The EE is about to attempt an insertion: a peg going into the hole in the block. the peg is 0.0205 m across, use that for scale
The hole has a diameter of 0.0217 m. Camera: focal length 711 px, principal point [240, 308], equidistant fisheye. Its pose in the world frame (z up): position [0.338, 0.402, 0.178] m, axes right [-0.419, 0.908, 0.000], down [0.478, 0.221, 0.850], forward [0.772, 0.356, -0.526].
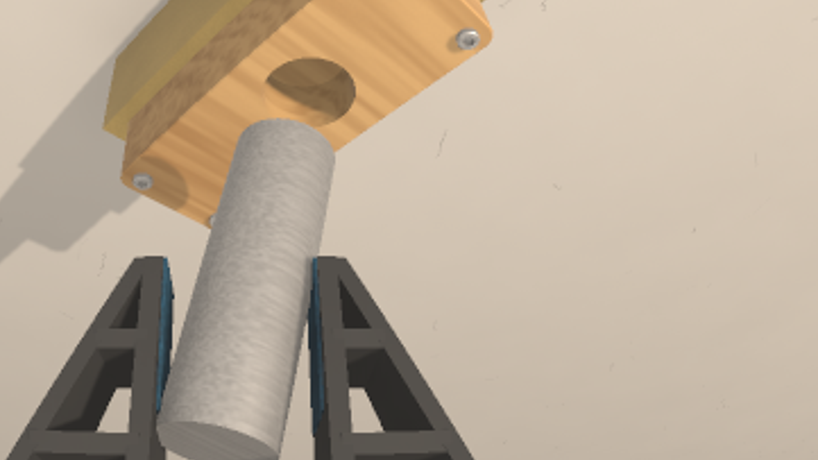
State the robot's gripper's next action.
Tilt the peg's rear end 12.0 deg right, pivoting on its tip. Move the peg 6.0 mm right and 3.4 mm farther from the camera. Then slide it straight in.
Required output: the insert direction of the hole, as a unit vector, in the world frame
[0.00, 0.00, -1.00]
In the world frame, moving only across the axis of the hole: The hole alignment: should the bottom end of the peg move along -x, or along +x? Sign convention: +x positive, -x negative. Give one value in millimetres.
-0.3
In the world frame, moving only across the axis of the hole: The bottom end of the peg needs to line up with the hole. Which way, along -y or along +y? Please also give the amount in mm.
6.9 mm +y
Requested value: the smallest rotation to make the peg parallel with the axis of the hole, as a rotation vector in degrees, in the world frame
[-11, -6, 0]
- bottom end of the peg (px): [285, 154]
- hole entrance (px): [308, 94]
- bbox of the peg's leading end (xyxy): [236, 118, 334, 188]
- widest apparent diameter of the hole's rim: 94 px
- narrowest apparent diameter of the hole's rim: 70 px
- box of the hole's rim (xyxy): [261, 57, 355, 127]
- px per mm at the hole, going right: 4.4
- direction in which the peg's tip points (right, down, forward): [0.21, -0.84, 0.50]
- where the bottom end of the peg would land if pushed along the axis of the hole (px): [281, 85]
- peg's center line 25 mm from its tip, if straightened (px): [290, 252]
